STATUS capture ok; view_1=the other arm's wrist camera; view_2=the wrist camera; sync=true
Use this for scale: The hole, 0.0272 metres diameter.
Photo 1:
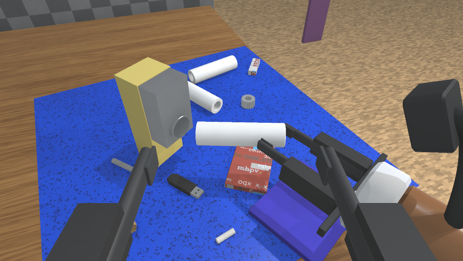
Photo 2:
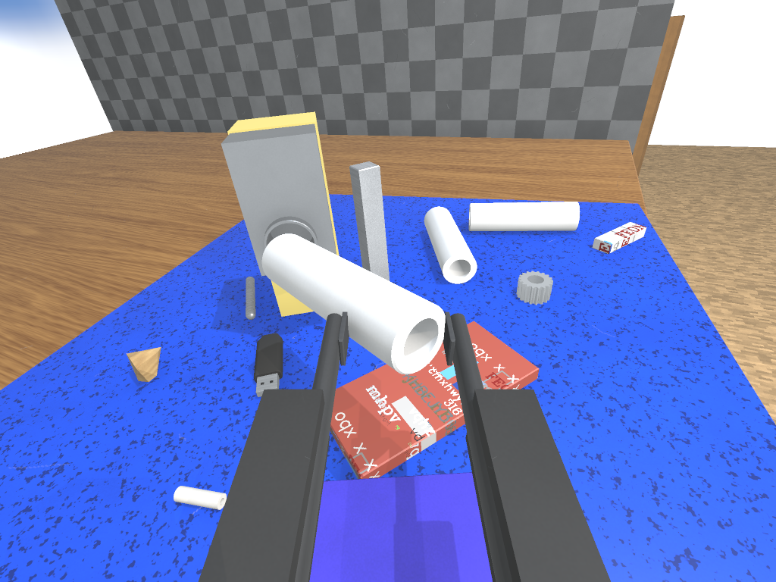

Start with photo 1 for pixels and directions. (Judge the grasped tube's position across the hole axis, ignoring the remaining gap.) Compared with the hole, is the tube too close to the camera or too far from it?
Too close
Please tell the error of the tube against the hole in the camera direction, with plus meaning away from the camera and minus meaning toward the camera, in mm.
-4 mm
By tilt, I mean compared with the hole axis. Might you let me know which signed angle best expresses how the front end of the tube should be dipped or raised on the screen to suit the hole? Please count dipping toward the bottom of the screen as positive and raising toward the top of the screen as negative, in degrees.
-26°
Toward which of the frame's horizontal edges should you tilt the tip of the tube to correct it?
Toward the top edge
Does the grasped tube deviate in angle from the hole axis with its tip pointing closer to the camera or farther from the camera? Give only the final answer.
closer
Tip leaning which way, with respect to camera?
Toward the camera.
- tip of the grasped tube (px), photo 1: [197, 133]
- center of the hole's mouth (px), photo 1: [181, 127]
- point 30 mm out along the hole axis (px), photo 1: [201, 137]
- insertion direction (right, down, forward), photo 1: [-0.82, -0.39, 0.42]
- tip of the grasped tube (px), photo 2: [286, 259]
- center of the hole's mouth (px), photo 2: [290, 245]
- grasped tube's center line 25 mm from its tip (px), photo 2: [312, 274]
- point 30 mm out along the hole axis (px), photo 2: [288, 270]
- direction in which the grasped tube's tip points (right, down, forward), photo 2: [-0.66, -0.35, 0.67]
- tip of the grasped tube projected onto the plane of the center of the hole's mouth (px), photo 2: [288, 238]
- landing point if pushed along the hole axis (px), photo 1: [181, 124]
